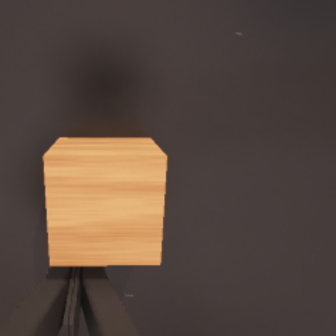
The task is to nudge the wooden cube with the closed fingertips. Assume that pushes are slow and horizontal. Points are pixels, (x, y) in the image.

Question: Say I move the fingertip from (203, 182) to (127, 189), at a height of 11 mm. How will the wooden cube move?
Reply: It slides along with almost no turn.

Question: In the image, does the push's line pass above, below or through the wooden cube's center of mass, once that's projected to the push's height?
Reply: Through it

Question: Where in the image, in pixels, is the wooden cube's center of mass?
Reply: (105, 195)

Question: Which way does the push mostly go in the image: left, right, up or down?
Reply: left
